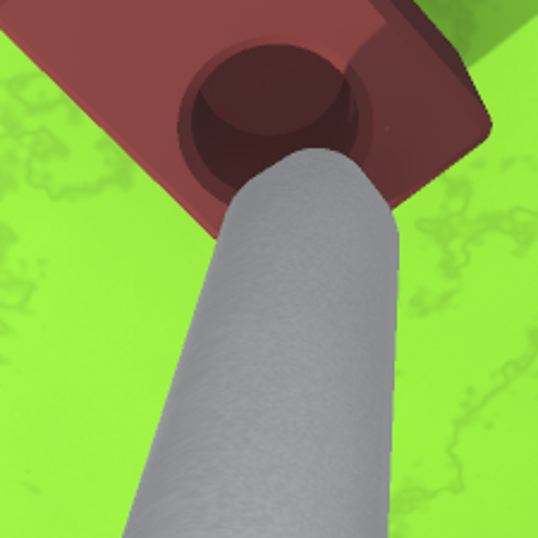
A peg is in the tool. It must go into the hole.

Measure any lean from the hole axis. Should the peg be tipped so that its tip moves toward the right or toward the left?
Its tip should move toward the left.

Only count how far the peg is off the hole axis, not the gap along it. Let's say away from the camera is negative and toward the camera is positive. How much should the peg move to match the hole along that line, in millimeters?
+11.1 mm

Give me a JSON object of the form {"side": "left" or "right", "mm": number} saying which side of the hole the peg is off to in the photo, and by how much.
{"side": "right", "mm": 5.2}

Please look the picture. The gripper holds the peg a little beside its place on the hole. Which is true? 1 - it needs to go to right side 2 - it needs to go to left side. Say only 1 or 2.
2
